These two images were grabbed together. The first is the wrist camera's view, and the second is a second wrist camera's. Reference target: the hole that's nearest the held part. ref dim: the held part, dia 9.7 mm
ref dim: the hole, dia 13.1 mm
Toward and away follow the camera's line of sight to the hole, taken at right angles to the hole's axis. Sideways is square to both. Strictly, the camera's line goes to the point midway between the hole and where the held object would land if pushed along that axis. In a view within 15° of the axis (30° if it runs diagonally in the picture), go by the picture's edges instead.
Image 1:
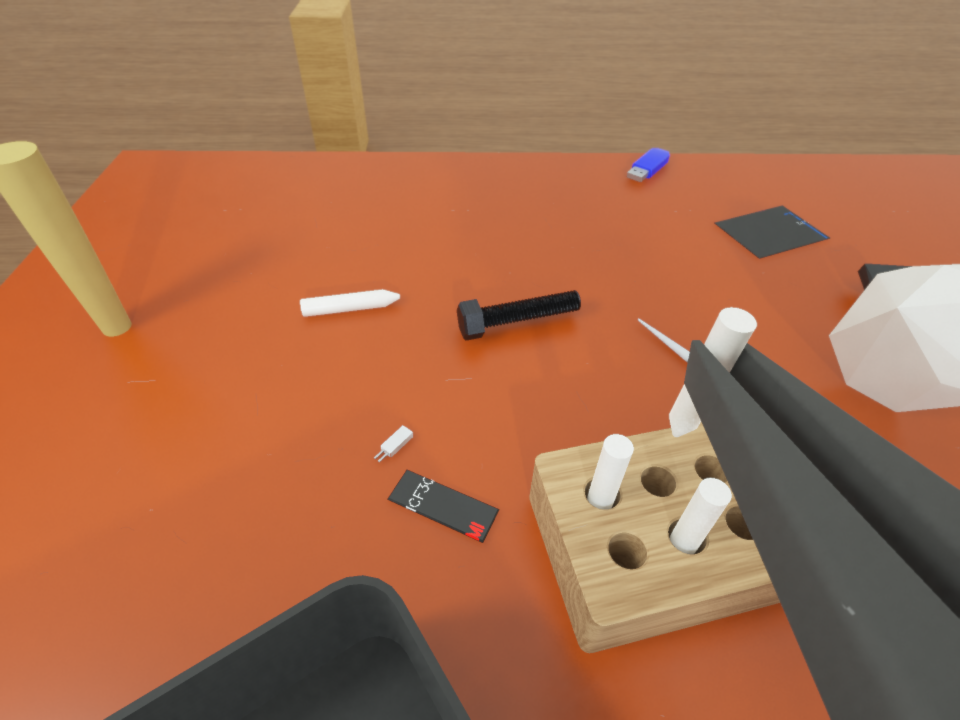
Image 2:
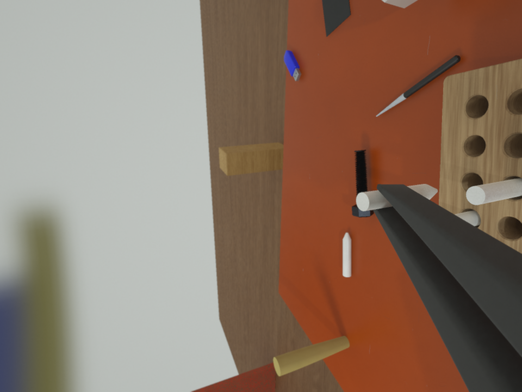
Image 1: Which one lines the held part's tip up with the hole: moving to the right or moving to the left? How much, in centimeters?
Right, 0.1 cm
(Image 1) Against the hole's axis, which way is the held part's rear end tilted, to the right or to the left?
Right
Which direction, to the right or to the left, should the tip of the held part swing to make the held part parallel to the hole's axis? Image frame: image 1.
Right
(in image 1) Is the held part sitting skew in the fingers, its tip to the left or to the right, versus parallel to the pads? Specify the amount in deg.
Left, 3°
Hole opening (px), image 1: [658, 480]
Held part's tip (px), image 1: [675, 434]
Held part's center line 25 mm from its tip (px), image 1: [701, 387]
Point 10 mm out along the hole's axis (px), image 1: [665, 465]
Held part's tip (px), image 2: [435, 190]
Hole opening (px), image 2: [471, 183]
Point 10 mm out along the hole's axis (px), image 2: [459, 185]
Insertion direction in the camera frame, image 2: [0.93, -0.14, 0.34]
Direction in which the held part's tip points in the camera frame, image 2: [0.92, -0.11, 0.37]
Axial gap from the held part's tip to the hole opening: 2.8 cm
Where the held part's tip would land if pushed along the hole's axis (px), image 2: [469, 184]
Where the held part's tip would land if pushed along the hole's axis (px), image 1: [655, 478]
